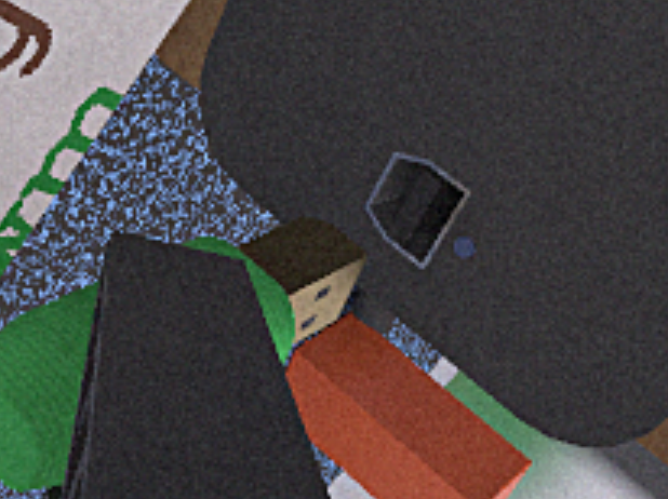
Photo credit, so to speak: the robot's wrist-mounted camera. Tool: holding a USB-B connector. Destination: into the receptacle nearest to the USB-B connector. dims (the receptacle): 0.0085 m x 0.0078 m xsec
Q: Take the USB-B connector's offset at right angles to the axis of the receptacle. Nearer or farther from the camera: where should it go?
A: nearer
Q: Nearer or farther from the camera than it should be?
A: farther
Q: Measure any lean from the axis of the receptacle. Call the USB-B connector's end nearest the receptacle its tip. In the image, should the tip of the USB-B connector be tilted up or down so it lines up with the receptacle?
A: down
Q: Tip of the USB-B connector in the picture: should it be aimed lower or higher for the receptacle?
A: lower
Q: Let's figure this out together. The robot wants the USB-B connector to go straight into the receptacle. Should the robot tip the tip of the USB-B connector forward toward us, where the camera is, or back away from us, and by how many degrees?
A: Back away from us, 5 degrees.
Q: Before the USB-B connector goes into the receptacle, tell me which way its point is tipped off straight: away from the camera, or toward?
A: Toward
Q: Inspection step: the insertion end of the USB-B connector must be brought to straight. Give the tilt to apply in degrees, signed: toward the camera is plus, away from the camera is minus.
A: -5°
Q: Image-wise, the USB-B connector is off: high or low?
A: Low
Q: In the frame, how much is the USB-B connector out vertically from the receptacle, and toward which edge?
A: 2.1 mm, toward the bottom edge
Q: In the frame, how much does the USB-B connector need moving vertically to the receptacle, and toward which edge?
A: 2.1 mm, toward the top edge
